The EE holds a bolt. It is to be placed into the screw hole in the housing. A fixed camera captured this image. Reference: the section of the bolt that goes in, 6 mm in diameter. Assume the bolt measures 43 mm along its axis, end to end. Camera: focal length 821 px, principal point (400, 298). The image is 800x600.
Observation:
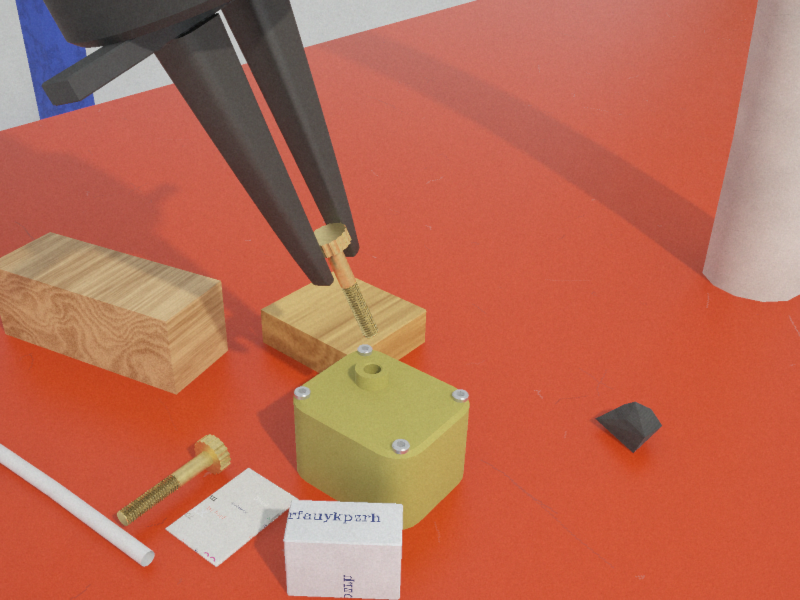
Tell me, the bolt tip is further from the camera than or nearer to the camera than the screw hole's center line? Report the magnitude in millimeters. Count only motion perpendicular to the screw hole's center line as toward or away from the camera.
further, 4 mm

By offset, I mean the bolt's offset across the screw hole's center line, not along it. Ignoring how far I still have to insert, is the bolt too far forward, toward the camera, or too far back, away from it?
It's too far back.

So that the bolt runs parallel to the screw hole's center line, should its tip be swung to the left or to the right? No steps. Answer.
left
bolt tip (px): (371, 333)
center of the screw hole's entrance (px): (372, 368)
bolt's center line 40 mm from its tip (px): (329, 242)
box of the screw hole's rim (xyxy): [363, 362, 381, 373]
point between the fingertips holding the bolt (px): (338, 268)
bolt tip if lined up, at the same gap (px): (372, 340)
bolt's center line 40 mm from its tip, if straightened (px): (372, 234)
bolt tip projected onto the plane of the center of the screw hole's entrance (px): (370, 361)
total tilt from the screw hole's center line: 21°
